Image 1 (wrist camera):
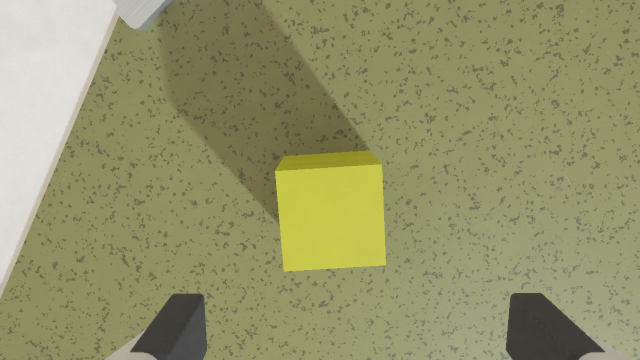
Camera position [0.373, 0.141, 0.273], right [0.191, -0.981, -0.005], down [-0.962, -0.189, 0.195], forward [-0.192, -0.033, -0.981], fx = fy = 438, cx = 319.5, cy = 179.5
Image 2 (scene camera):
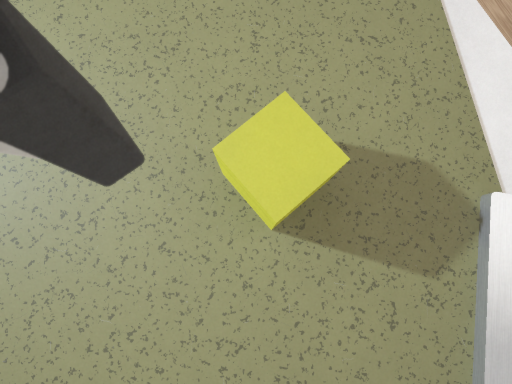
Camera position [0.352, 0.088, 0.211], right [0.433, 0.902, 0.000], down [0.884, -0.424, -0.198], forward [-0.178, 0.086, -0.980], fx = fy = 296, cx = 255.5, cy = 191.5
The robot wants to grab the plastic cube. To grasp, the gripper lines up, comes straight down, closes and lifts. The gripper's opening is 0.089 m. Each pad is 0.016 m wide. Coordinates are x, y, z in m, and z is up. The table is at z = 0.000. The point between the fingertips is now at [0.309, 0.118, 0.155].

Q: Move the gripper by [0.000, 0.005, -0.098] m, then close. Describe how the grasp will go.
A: The fingers miss it, and close on air.
